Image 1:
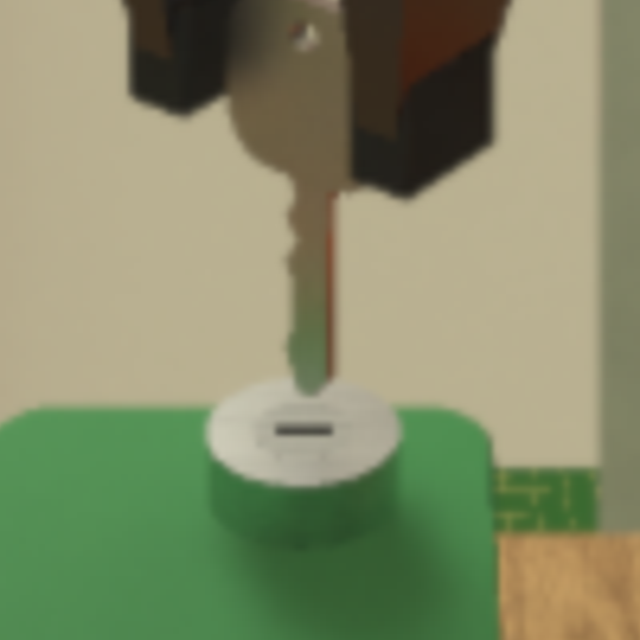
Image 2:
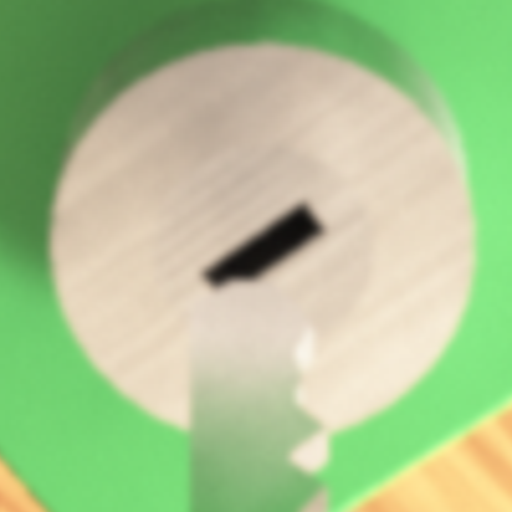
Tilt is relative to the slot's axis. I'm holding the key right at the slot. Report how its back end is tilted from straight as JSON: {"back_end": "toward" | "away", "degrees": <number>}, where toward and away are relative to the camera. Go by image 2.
{"back_end": "away", "degrees": 2}

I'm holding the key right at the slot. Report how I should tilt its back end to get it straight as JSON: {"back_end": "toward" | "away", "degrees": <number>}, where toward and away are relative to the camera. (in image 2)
{"back_end": "toward", "degrees": 2}

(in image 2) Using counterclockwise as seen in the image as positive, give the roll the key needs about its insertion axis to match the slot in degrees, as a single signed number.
36
